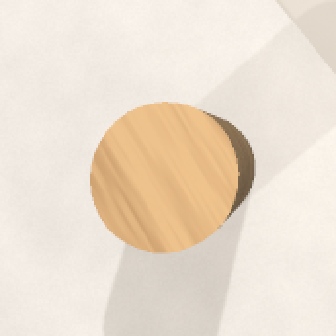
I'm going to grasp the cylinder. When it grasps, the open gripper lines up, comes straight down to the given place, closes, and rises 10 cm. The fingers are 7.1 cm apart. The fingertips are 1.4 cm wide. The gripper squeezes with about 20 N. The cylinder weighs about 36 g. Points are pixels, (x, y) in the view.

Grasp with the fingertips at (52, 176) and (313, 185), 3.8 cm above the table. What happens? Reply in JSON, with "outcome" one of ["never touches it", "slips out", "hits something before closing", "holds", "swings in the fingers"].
{"outcome": "holds"}
